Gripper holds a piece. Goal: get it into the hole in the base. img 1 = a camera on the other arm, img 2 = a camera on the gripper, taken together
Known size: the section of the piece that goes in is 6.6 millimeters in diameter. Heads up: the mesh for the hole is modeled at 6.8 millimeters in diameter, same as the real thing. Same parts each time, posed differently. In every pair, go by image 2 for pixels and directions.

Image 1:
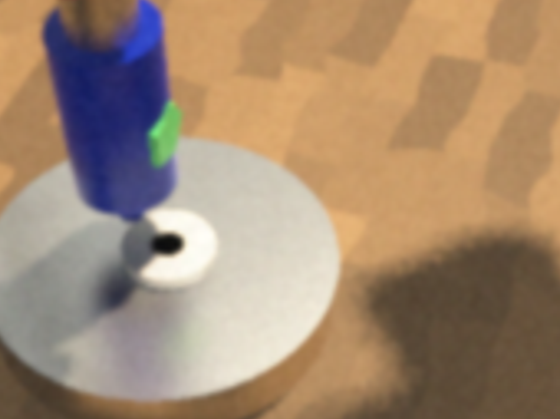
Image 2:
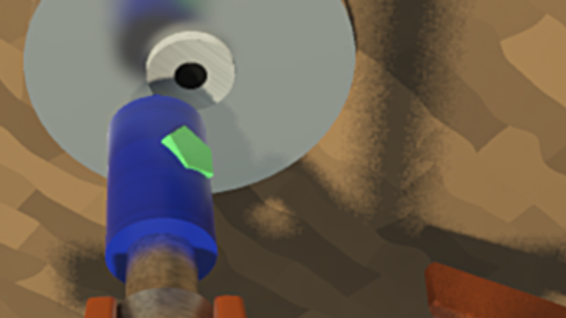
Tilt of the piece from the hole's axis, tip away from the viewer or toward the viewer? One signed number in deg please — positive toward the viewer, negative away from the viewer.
1

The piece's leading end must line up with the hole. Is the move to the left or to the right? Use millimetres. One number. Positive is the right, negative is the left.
7

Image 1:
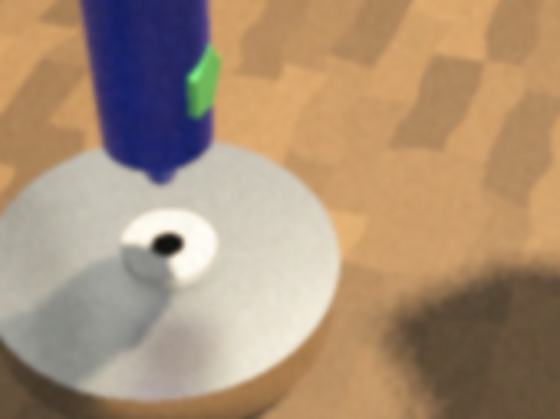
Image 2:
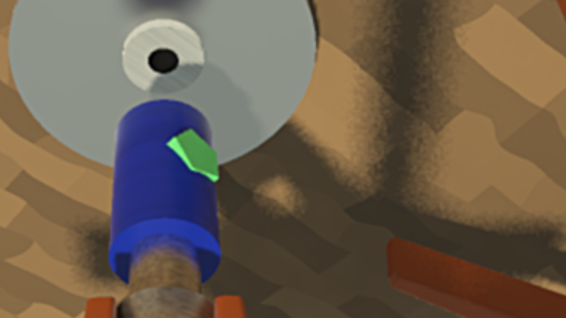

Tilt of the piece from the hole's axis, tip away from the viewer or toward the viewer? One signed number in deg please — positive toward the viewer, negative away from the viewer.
0

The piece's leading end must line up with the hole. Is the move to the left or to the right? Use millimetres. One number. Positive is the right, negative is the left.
0
